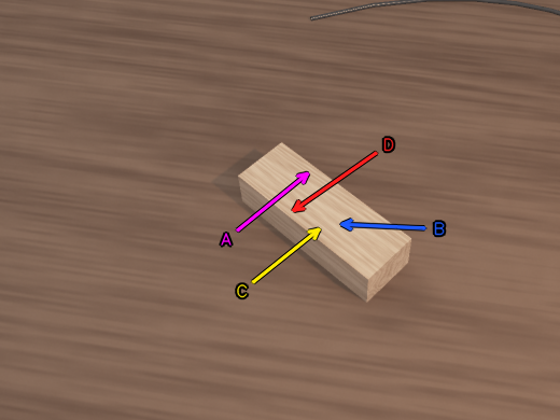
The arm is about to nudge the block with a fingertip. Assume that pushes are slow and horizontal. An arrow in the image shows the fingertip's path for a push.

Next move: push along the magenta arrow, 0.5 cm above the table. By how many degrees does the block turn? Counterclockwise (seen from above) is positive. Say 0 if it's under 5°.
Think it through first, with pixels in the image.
The push goes from (237, 230) to (307, 173).
In the image, it goes mostly right.
The center of mass is at (322, 218). Projected to the push's height, it's at (322, 225).
The push's line passes above the center of mass.
Pushing right, above the center of mass, turns it clockwise.
Answer: -41
